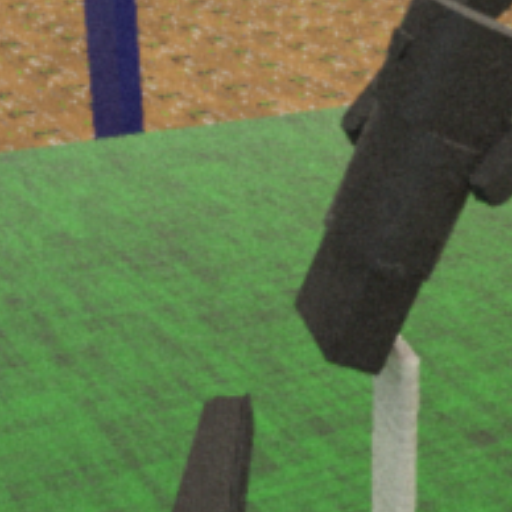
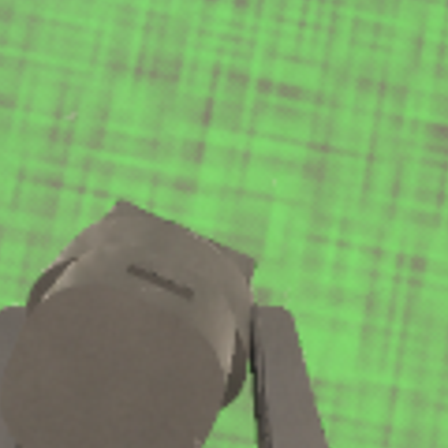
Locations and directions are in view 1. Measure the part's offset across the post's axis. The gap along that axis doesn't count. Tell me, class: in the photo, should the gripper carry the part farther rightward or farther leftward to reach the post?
It should carry it farther rightward.
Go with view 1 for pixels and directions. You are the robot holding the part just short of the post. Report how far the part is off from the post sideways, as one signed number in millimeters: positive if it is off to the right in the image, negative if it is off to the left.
-10.1 mm
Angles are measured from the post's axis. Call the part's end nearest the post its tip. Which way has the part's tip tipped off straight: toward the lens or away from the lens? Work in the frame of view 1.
Toward the lens, by 5.5°.
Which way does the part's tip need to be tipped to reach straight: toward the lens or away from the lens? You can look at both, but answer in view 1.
Away from the lens, by 5.5°.
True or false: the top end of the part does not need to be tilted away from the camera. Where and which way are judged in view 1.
True
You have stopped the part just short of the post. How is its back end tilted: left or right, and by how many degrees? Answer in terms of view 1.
Right, 23.1°
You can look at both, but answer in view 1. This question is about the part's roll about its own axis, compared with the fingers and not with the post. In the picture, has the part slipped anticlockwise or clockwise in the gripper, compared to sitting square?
clockwise
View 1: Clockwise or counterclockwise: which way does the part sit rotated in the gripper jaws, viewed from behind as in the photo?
Clockwise
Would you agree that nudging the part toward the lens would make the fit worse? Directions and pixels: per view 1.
Yes
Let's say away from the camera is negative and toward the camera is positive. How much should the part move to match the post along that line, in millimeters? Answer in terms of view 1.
-4.7 mm
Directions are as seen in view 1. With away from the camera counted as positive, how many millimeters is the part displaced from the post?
-4.7 mm
